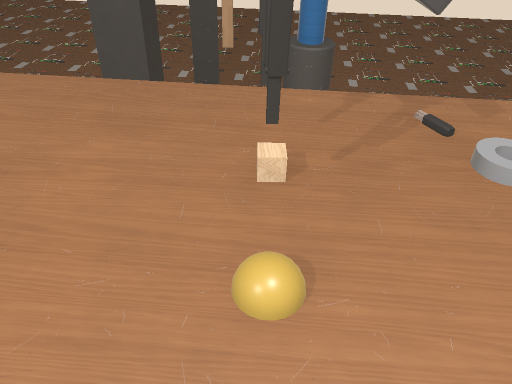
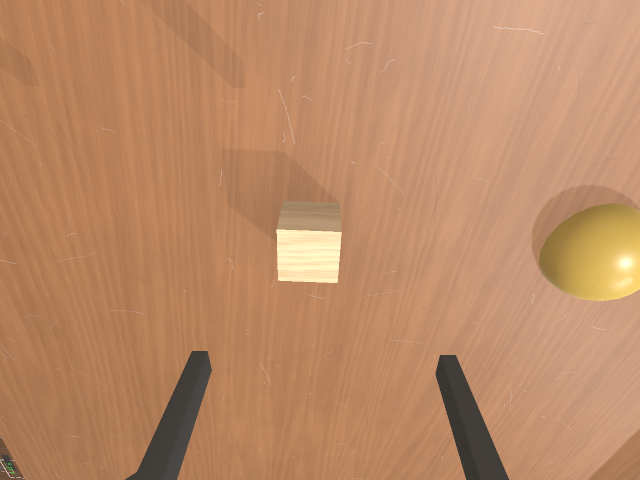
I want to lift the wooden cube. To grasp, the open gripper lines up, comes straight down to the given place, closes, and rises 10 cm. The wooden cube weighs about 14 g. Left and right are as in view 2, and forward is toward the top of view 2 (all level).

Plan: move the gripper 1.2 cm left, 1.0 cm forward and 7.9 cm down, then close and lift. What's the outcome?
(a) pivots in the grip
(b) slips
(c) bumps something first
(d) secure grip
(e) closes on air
d

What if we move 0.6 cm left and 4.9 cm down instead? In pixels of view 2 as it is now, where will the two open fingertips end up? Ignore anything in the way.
(225, 274) and (398, 277)

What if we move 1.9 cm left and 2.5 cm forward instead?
(138, 307) and (391, 310)

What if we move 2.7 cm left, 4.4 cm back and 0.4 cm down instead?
(163, 423) and (351, 427)

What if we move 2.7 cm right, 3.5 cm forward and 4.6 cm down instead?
(294, 209) and (491, 211)

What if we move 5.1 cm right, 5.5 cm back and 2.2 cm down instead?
(347, 403) and (515, 406)

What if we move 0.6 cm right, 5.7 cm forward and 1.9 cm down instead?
(217, 188) and (473, 191)

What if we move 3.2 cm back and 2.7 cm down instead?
(236, 359) and (410, 362)
